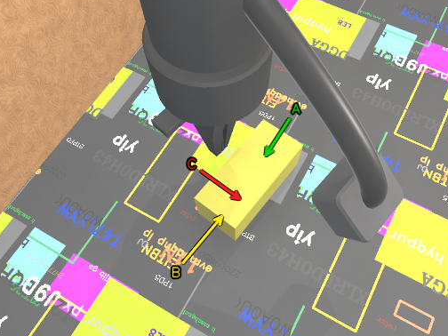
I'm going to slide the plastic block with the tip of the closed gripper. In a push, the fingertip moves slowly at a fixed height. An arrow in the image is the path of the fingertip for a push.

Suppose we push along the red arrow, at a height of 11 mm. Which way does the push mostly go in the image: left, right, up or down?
right

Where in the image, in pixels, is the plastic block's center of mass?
[249, 179]

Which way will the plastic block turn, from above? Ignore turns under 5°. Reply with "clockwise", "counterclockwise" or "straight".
counterclockwise
